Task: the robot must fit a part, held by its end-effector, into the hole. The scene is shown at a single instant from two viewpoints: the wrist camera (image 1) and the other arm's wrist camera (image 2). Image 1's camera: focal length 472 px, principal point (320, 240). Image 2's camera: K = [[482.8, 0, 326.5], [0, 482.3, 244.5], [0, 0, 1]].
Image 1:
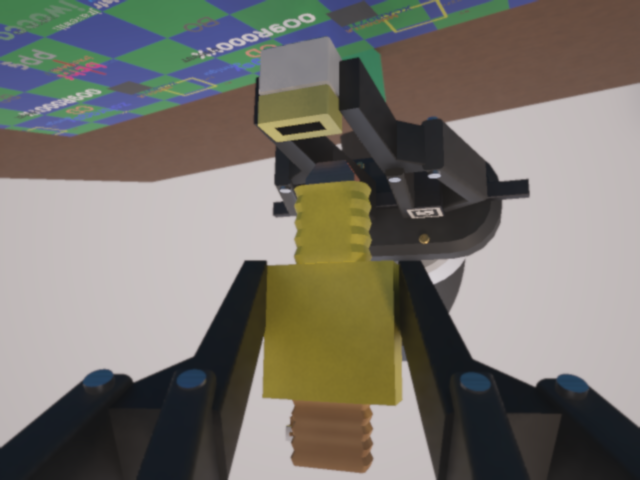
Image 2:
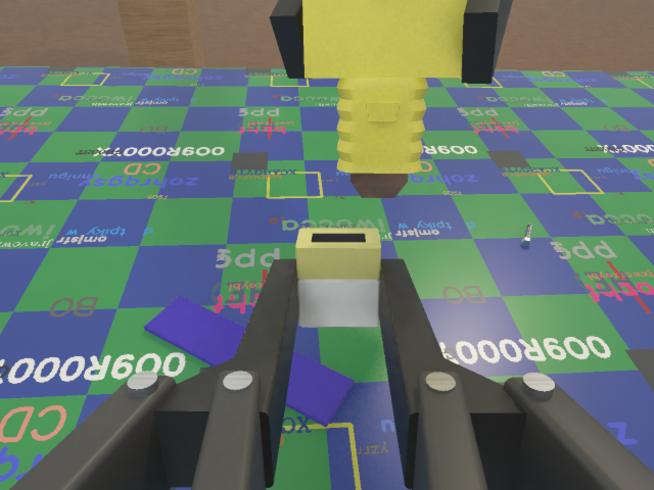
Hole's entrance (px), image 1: (300, 128)
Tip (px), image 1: (332, 163)
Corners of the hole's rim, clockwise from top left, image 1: (274, 127), (319, 121), (326, 129), (282, 135)
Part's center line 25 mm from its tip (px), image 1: (332, 252)
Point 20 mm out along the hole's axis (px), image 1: (299, 195)
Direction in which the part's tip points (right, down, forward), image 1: [0.01, -0.98, 0.18]
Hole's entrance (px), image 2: (338, 237)
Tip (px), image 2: (377, 195)
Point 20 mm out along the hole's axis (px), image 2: (338, 162)
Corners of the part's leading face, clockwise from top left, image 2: (361, 193), (393, 193), (394, 198), (361, 197)
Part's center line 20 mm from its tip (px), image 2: (380, 114)
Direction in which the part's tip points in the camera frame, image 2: [0.01, 0.91, 0.41]
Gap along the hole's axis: 11.5 mm
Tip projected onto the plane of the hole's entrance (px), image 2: (376, 238)
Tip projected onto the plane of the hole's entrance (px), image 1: (333, 124)

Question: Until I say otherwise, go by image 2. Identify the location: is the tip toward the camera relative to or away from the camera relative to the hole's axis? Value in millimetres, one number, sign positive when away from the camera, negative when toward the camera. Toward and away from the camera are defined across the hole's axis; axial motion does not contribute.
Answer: 0.0

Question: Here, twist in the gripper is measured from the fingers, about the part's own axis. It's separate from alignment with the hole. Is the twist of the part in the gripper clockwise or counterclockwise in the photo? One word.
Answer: counterclockwise

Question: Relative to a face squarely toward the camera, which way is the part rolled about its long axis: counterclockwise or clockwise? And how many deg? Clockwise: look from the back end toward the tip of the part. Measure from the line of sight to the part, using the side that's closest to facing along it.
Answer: 3 degrees counterclockwise

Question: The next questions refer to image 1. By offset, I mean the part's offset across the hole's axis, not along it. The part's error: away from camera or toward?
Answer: Toward the camera.

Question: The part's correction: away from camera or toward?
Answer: Away from the camera.
